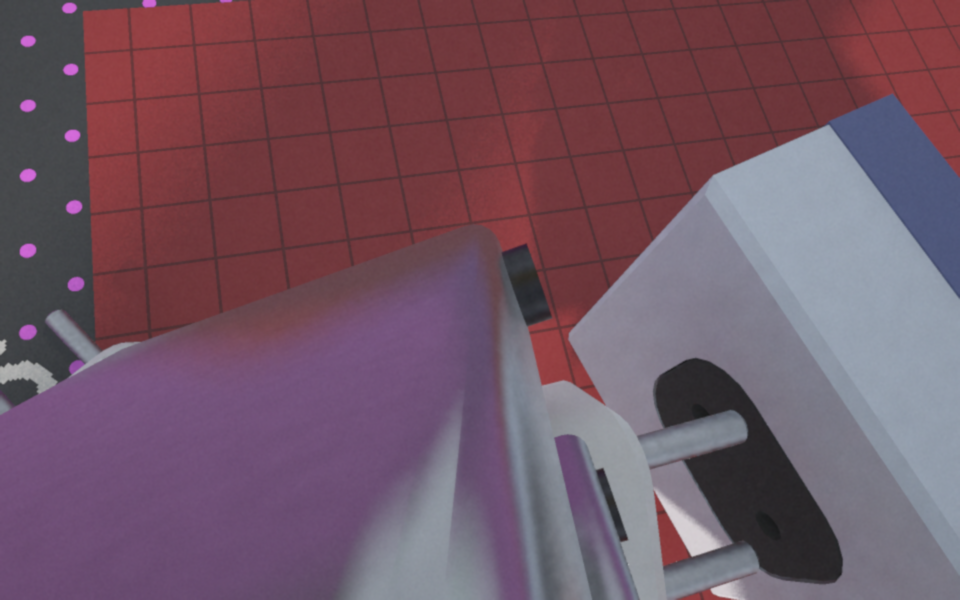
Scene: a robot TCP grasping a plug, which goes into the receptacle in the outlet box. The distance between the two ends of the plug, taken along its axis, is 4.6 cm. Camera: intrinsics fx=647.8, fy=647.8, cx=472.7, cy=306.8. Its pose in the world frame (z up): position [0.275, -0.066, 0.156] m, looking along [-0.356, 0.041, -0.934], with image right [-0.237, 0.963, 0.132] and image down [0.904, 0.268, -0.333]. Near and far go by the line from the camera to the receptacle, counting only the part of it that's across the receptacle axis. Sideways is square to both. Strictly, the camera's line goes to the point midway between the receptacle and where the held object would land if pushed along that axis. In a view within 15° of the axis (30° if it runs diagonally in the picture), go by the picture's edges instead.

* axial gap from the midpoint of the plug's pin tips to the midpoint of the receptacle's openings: 0.90 cm
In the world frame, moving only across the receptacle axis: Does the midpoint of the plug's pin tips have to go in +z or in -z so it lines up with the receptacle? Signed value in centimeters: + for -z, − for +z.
1.62
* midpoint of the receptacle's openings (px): (734, 470)
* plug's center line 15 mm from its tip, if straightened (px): (655, 547)
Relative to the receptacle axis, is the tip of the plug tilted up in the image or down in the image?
down
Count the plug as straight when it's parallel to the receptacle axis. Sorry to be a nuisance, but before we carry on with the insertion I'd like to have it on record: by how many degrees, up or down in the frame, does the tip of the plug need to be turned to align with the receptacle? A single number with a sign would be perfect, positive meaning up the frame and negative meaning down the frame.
+12.1°
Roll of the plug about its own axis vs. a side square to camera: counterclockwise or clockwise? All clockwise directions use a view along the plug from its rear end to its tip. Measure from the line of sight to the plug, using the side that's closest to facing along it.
clockwise
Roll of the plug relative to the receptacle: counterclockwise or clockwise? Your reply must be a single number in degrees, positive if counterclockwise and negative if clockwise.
-28.6
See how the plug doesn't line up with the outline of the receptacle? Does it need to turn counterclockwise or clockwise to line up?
counterclockwise
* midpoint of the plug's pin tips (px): (745, 492)
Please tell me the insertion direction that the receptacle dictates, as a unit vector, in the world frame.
[-0.66, 0.75, 0.00]
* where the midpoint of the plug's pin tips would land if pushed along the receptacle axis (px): (796, 461)
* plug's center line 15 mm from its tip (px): (644, 523)
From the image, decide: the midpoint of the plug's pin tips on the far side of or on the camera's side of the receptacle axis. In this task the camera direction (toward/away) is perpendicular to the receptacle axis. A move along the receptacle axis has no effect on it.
camera's side
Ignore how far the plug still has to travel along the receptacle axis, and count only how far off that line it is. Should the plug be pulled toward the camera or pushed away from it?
pushed
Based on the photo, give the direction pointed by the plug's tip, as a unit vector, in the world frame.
[-0.49, 0.87, 0.00]
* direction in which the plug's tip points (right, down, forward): [0.96, -0.20, 0.21]
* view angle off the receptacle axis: 62.0°
